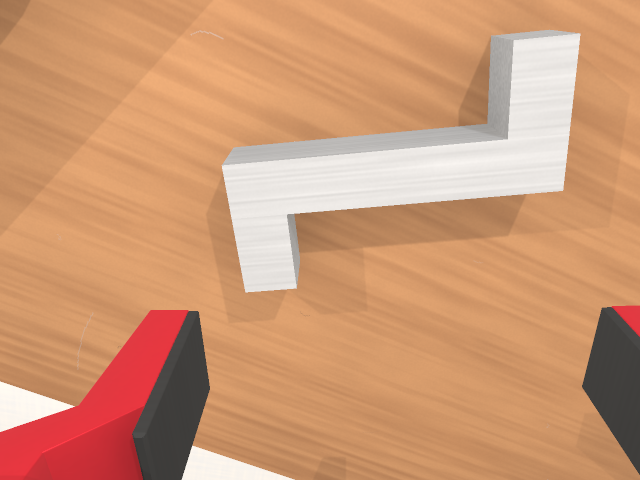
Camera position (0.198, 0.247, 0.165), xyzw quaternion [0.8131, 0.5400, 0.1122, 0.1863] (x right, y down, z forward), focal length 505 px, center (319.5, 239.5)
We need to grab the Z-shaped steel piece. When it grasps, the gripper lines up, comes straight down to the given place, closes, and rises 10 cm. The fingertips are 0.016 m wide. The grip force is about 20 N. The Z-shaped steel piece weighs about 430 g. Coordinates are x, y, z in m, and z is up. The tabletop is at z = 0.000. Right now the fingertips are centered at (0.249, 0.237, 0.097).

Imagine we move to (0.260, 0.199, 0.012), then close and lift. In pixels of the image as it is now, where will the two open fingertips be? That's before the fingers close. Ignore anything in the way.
(176, 252) and (361, 249)

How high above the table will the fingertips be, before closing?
0.012 m

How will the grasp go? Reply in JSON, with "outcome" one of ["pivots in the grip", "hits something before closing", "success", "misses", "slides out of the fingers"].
{"outcome": "success"}
